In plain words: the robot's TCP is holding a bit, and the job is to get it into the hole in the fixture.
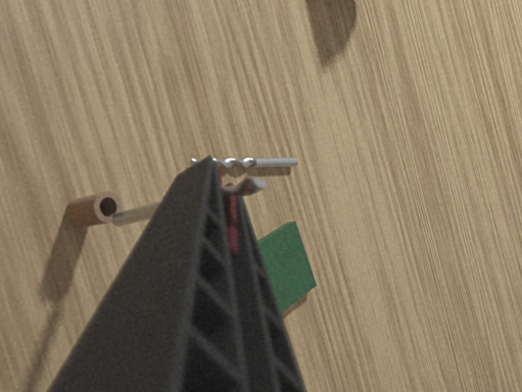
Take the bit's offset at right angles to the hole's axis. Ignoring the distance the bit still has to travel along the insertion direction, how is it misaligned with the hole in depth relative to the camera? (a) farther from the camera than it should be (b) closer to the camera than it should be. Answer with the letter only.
a

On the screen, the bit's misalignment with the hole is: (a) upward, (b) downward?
(b) downward

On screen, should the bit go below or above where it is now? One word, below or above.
above

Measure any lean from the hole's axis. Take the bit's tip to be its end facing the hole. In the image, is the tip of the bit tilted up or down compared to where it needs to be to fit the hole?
down

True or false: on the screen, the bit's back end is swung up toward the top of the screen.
True

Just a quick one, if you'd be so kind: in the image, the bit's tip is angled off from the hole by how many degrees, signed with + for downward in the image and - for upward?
+3°
